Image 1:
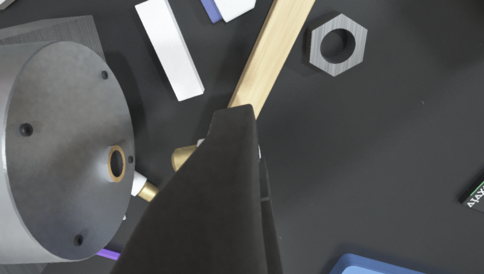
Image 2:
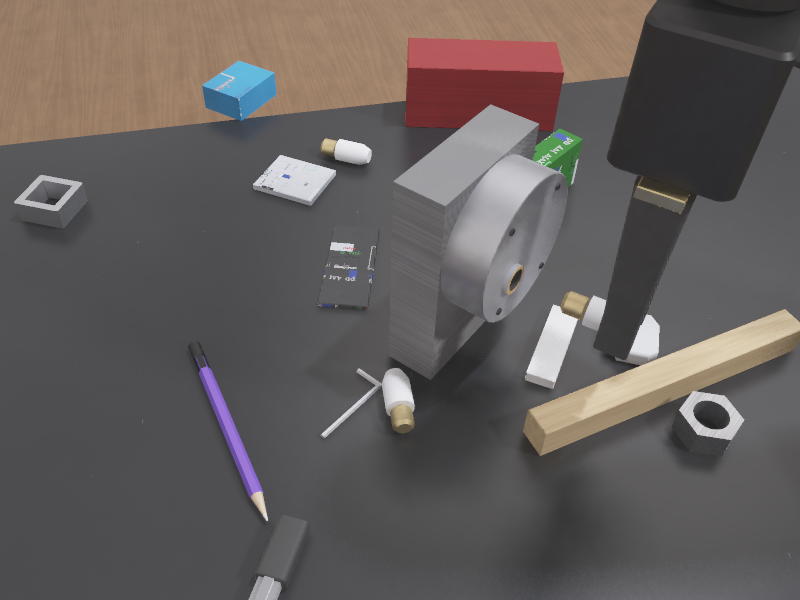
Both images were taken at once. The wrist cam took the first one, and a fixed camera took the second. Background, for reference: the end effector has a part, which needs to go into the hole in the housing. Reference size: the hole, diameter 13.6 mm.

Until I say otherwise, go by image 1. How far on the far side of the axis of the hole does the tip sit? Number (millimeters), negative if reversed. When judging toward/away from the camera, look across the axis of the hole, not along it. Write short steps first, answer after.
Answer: Image 1: tip at (175, 162), hole at (116, 163)
Image 2: tip at (563, 300), hole at (515, 280)
Let g be the gap along the axis, d the offset away from image 1's camera, and s the offset downward in image 1
s ≈ 1.1 mm
In image 1 it looks 26.0 mm out along the axis: 0.9 g + 0.44 d = 26.0
In image 2 it looks -1.5 mm across the axis (down is positive): 0.97 d + 0.23 s = -1.5
Solving: g = 29.8 mm, d = -1.8 mm
So: -1.8
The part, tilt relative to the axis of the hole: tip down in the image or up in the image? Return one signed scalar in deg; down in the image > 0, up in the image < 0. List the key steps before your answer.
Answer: Tip at (175, 162)
10 mm back along its center line: (194, 158)
If it were straight, that would be at (195, 161)
The difference has a component of 2.7 px up in the image
At about 2.08 px/mm, that's 2.7 / 2.08 = 1.3 mm
Its tail end leans asin(1.3 / 10) = 7° that way, so its tip points down in the image
So: 7
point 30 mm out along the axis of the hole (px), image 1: (176, 160)
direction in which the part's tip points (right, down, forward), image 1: [-0.97, 0.20, 0.11]
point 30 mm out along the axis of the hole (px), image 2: (562, 303)
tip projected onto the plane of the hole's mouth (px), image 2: (516, 277)
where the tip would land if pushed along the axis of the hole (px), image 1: (115, 166)
